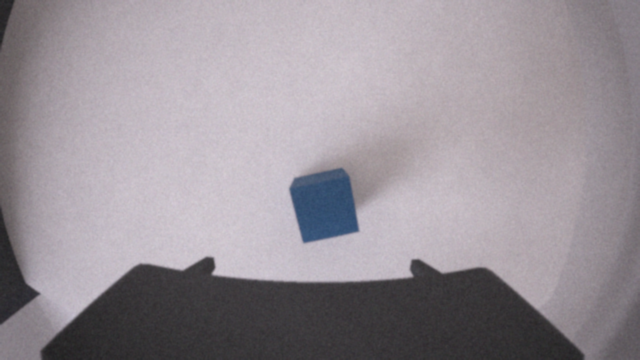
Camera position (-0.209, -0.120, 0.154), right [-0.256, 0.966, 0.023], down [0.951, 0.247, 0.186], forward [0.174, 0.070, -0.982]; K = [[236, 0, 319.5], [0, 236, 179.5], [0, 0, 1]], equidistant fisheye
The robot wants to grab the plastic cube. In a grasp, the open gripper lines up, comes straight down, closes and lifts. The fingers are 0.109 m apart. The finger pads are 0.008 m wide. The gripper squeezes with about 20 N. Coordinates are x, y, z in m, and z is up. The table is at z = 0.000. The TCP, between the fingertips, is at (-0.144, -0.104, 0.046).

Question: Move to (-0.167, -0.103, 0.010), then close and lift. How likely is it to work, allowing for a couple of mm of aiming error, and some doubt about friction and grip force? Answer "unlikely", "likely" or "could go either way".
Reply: likely
